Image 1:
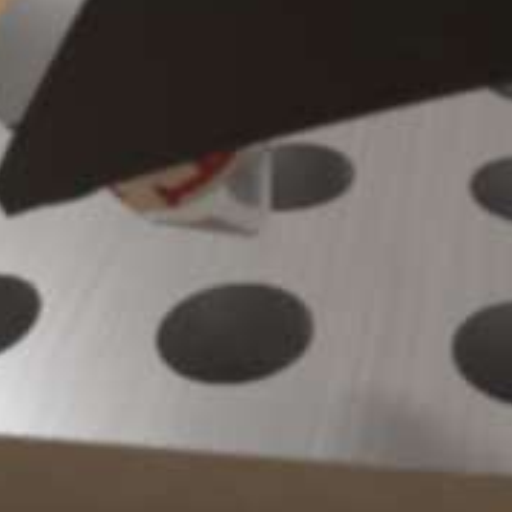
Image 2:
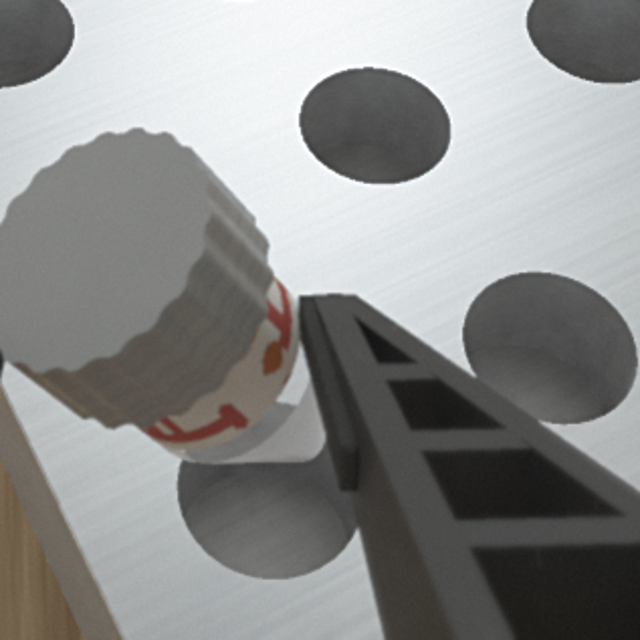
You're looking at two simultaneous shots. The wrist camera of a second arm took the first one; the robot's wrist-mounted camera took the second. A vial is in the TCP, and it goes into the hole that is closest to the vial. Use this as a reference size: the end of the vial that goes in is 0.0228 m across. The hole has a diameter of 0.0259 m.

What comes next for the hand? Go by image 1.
Swing the vial's top 20.7° right and 22.8° away from the camera, pivoting on its bottom. Shift the vial 5.0 mm left. Then slide it straight in.
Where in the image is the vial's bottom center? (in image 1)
(252, 220)
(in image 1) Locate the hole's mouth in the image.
(234, 330)
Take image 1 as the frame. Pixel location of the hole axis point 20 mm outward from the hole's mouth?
(220, 229)
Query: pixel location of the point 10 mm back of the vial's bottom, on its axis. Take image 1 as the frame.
(223, 188)
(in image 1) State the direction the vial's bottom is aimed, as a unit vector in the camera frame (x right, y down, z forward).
[0.33, 0.27, 0.91]
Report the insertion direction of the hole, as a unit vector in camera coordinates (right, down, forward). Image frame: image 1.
[0.04, 0.68, 0.74]
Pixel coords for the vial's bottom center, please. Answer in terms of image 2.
(304, 440)
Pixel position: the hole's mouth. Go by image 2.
(270, 486)
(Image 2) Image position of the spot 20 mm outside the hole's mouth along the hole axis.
(279, 415)
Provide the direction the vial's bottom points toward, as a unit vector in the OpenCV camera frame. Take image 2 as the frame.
[0.49, 0.59, 0.64]
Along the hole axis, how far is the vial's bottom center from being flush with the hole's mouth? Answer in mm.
21.5 mm
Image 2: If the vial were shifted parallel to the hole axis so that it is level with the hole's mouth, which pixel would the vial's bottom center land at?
(292, 515)
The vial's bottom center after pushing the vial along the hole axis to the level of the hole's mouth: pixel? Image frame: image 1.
(265, 330)
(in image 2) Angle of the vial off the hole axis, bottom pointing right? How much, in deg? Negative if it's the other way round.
29.9
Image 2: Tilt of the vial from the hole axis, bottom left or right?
Right
